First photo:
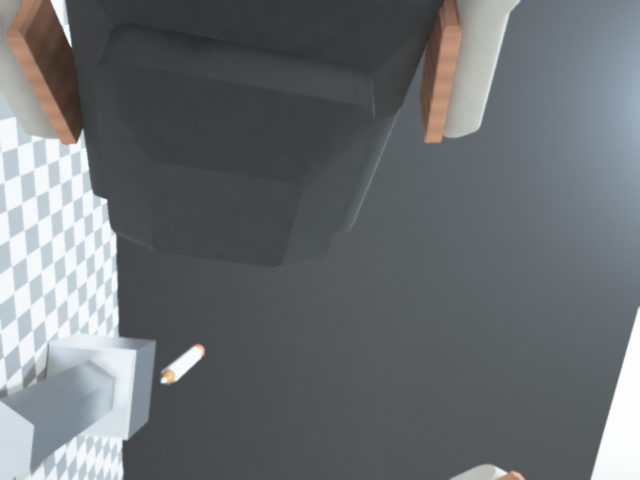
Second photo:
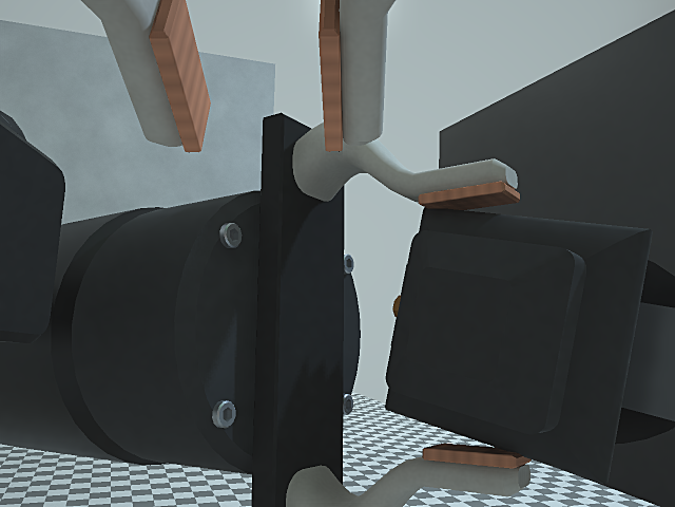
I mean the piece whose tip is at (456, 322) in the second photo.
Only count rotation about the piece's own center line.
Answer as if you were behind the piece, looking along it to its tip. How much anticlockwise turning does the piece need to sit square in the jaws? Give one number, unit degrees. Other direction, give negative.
-13
